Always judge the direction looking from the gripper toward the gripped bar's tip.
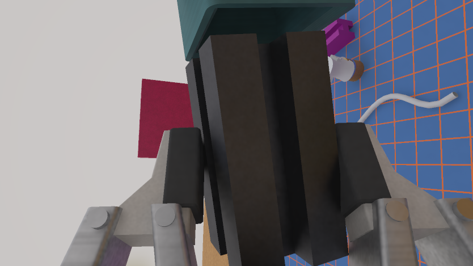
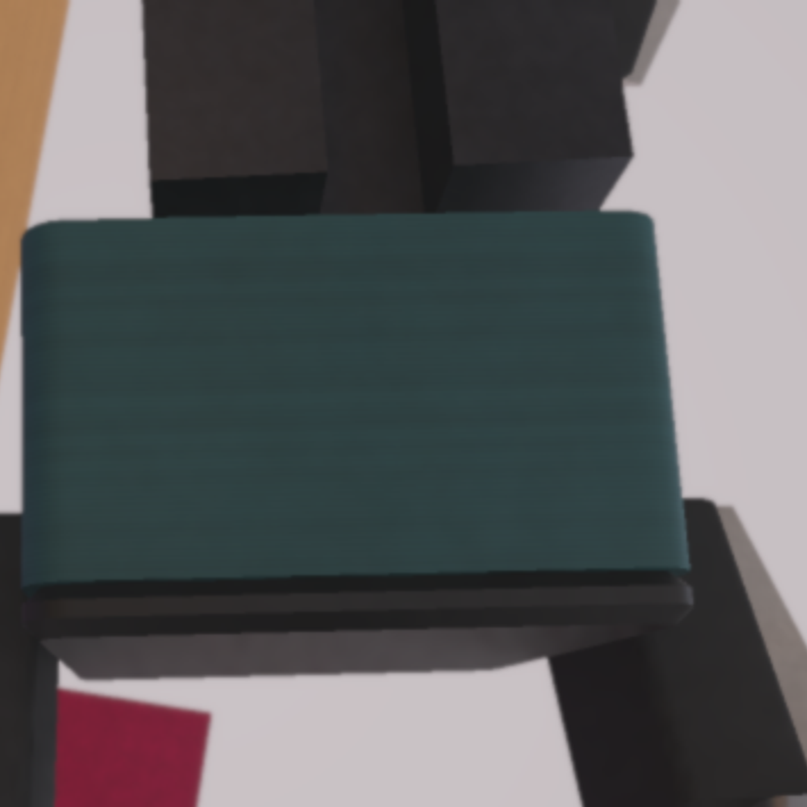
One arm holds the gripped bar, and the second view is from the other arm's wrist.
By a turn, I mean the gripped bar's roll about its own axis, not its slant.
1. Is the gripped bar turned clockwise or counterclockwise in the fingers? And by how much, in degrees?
Clockwise, 19 degrees
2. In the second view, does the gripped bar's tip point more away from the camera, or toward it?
Toward
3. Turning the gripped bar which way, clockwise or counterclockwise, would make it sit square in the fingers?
Counterclockwise
